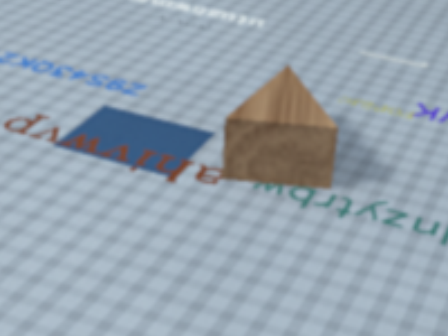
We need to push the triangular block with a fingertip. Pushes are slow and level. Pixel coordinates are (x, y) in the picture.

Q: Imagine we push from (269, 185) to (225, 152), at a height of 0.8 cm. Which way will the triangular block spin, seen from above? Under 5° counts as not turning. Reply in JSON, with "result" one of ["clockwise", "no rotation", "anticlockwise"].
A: {"result": "clockwise"}
